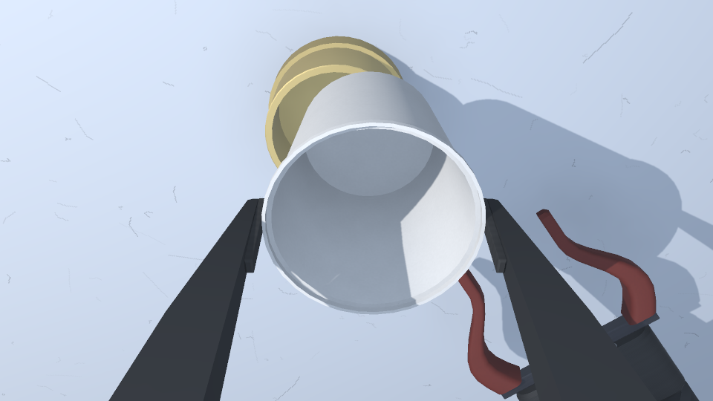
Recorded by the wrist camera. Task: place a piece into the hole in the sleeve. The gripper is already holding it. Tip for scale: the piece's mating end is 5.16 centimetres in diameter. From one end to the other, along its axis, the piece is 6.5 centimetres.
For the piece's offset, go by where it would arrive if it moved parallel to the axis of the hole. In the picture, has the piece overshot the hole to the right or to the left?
It has overshot to the right.
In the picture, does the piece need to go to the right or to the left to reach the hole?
It needs to go to the left.
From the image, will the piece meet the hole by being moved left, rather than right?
Yes
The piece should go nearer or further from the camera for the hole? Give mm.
Further, 8.9 mm.
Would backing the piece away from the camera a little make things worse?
No
